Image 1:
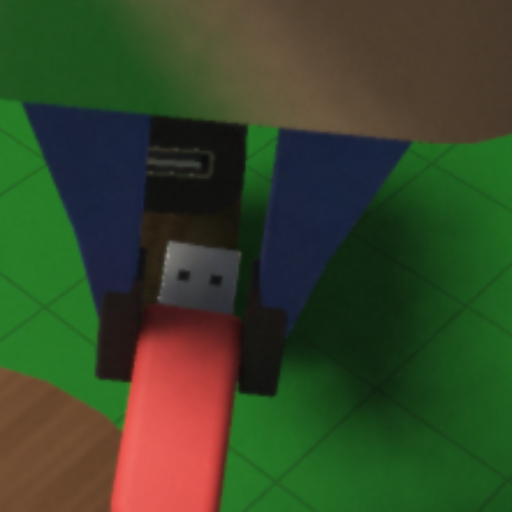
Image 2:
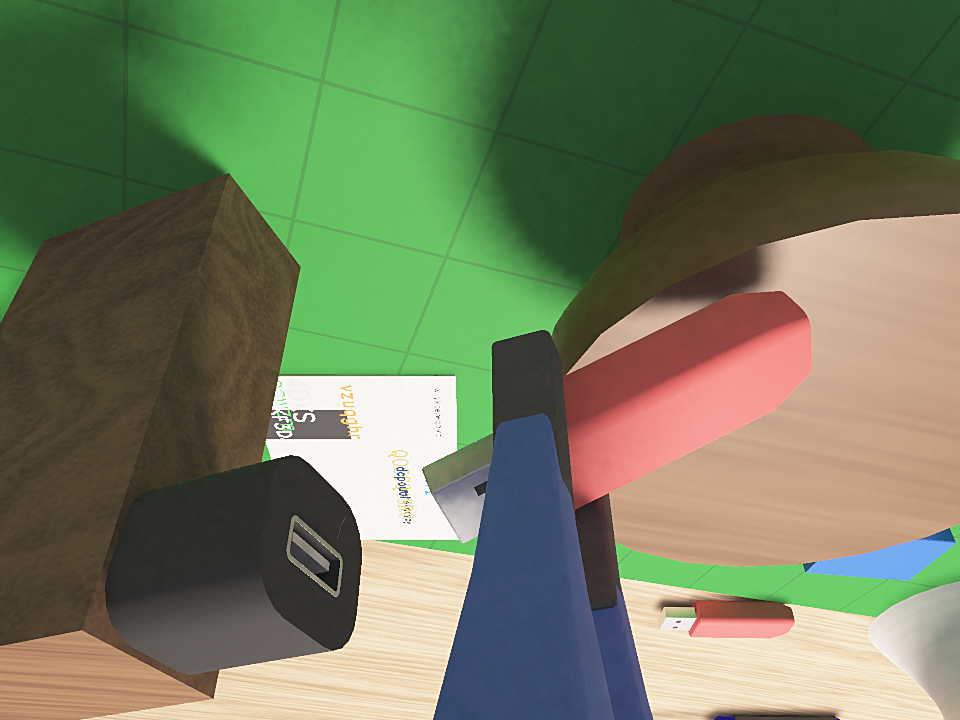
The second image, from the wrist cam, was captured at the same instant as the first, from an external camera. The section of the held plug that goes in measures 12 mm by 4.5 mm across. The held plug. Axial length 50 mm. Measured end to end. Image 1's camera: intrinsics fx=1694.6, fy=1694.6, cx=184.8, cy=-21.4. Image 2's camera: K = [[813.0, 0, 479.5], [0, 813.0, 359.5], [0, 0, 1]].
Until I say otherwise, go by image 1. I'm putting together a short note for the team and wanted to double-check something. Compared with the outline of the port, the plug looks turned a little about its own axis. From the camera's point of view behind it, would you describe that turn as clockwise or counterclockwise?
Clockwise
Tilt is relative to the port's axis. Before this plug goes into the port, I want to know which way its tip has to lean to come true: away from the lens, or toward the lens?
Away from the lens
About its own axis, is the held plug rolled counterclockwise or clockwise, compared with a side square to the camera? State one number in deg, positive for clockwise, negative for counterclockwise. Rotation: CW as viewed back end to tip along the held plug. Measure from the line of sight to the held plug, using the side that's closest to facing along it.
0
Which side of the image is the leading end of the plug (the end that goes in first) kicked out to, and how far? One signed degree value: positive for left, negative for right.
-6°
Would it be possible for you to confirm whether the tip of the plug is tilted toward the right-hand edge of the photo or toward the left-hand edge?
It is tilted toward the right-hand edge.
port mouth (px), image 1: (173, 162)
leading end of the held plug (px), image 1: (203, 251)
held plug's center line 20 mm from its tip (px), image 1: (186, 367)
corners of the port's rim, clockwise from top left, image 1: (137, 149), (209, 153), (208, 175), (137, 171)
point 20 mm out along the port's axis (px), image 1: (168, 244)
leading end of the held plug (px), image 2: (441, 507)
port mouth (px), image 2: (315, 557)
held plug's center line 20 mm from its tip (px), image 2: (585, 436)
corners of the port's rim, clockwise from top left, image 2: (294, 519), (340, 559), (336, 592), (288, 553)
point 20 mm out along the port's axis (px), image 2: (450, 529)
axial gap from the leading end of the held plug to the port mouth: 21.4 mm
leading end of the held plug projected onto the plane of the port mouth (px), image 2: (292, 539)
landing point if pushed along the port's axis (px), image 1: (207, 163)
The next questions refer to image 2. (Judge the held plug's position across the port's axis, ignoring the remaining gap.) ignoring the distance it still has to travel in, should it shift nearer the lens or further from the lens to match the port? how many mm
further from the lens, 5.1 mm
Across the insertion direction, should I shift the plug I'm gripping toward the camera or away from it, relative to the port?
I should shift it away from the camera.
